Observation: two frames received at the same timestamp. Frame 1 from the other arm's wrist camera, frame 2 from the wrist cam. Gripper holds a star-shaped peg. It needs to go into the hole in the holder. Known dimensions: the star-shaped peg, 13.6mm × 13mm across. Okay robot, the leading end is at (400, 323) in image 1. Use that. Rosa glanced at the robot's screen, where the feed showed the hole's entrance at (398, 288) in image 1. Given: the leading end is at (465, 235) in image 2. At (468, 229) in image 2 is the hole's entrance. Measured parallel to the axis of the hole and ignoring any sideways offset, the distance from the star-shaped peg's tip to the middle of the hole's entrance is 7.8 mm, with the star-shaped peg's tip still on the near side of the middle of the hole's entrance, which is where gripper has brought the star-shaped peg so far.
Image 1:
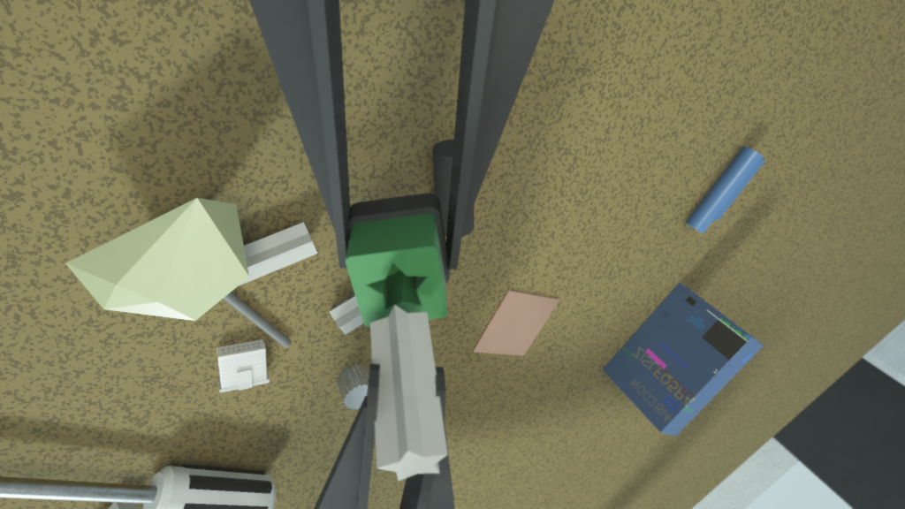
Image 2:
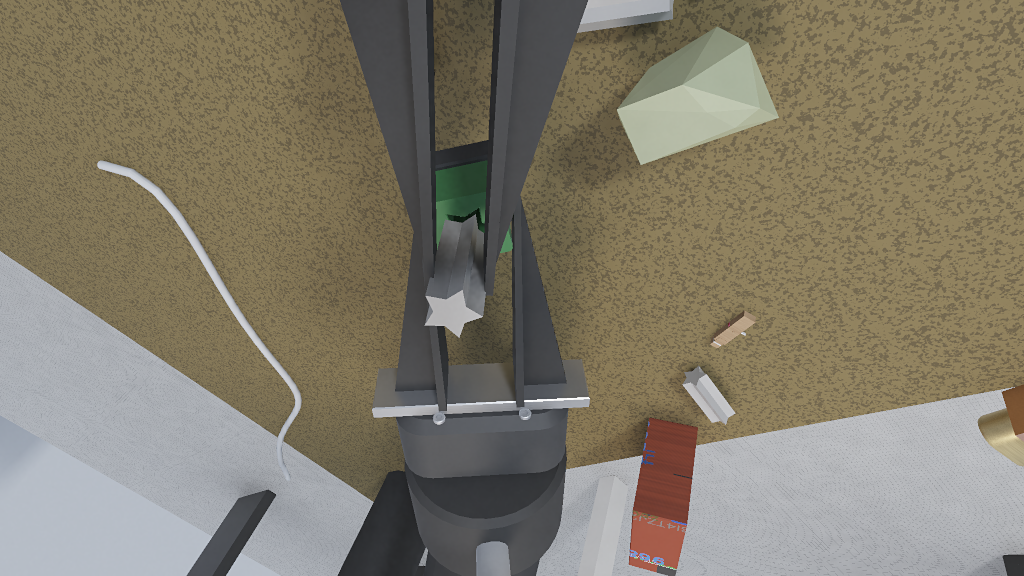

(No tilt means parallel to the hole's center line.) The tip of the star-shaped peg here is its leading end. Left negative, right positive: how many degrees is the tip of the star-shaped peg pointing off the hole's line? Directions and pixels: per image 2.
6°
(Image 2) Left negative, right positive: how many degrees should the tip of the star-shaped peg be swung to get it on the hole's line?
-6°
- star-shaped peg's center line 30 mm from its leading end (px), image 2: (453, 301)
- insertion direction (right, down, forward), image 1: [-0.06, -0.58, 0.82]
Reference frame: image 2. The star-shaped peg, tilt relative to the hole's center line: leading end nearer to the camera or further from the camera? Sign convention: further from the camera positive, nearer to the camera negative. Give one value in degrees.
10
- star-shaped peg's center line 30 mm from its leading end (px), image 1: (412, 443)
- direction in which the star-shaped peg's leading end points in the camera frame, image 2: [0.03, -0.58, 0.81]
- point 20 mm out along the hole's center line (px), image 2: (470, 277)
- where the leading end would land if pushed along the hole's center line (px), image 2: (465, 217)
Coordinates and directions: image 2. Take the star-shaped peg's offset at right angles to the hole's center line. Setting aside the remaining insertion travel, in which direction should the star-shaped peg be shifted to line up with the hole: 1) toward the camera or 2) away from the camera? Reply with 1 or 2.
2
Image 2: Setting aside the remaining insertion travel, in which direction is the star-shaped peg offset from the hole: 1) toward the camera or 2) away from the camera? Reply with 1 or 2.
1
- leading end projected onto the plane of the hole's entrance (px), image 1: (401, 301)
